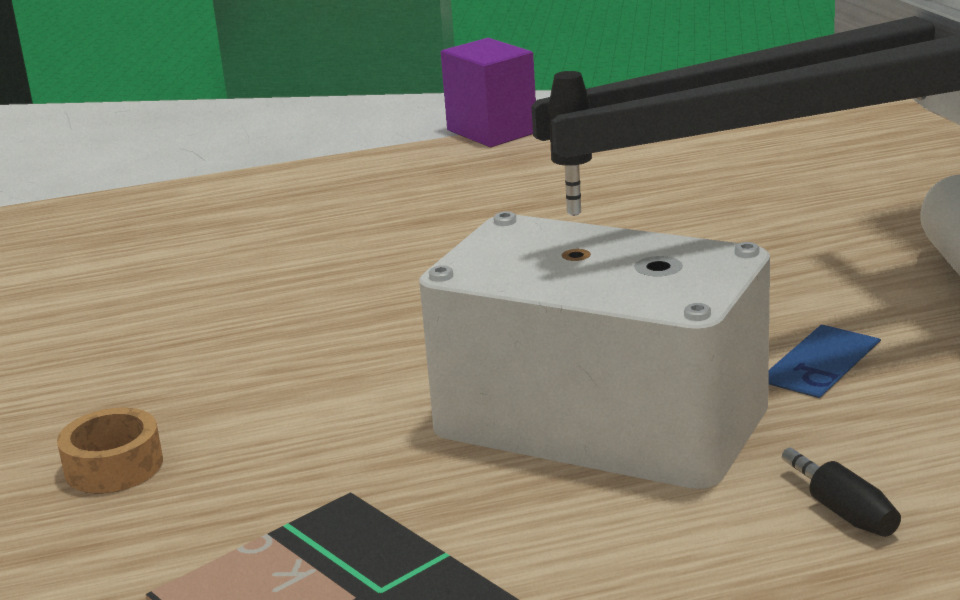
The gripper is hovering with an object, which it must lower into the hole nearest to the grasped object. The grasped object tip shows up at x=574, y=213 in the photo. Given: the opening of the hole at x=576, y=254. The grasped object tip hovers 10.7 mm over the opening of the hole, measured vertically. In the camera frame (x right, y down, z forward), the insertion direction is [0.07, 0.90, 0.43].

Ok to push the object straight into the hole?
Yes. It's lined up and straight, so push it straight in.
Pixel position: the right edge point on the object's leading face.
x=579, y=213
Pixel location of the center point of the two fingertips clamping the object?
x=544, y=129
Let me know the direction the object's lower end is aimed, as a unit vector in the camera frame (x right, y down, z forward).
[0.07, 0.90, 0.43]
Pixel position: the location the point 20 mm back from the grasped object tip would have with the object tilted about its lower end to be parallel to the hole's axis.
x=570, y=133
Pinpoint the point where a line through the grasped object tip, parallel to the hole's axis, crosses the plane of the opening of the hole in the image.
x=576, y=254
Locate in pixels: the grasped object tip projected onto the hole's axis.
x=574, y=213
